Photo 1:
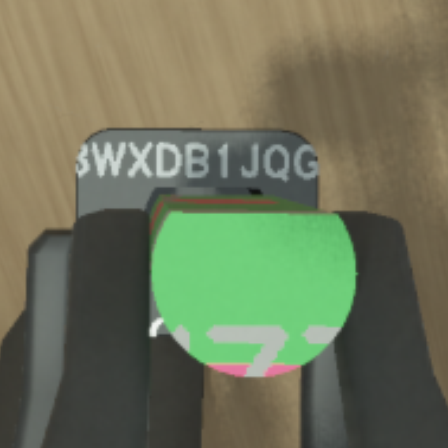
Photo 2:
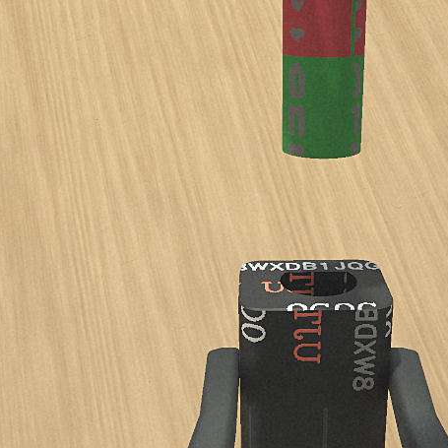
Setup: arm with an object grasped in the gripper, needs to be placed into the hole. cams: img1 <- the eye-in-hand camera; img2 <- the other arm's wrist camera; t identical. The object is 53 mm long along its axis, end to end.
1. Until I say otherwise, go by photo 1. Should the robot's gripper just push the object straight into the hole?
Yes. It's lined up and straight, so guide it straight in.
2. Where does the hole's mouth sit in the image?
(207, 225)
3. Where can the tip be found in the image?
(216, 235)
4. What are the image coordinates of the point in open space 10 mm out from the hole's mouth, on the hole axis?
(210, 229)
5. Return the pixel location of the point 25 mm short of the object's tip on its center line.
(231, 249)
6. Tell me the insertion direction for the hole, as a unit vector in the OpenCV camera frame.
[-0.01, 0.12, 0.99]
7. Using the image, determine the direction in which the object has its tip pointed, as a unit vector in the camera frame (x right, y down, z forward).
[-0.01, 0.12, 0.99]
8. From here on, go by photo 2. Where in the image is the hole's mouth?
(318, 280)
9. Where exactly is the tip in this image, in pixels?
(321, 149)
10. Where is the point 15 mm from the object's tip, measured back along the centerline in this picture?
(323, 58)
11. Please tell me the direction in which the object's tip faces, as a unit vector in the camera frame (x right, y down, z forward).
[0.00, 0.94, 0.33]
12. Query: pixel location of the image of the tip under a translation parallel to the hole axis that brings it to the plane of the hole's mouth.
(318, 280)
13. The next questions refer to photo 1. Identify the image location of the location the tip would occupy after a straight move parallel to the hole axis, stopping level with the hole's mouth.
(207, 225)
